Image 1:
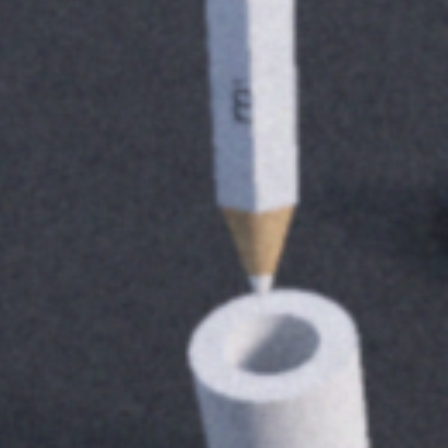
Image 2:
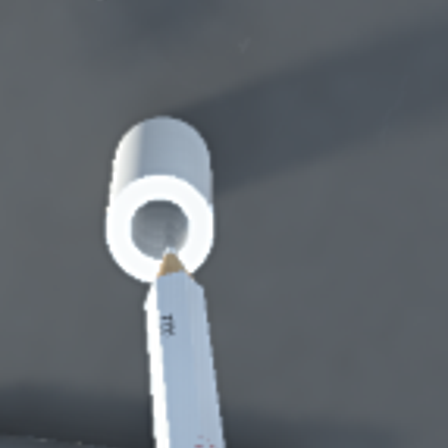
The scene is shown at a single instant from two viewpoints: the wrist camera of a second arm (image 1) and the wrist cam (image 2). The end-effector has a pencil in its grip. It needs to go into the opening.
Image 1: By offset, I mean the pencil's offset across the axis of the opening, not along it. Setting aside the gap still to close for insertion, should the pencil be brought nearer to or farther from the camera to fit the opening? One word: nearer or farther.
nearer

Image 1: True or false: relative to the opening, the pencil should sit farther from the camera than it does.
False

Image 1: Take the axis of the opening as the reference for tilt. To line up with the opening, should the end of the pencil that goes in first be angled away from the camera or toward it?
away

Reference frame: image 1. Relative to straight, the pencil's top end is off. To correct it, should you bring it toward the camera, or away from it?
toward

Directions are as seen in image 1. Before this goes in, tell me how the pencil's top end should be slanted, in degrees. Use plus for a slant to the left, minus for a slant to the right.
+6°

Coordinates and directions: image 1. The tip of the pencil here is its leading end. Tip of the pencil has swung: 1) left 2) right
1

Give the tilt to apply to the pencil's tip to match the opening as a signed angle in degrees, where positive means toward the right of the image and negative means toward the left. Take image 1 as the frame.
+6°
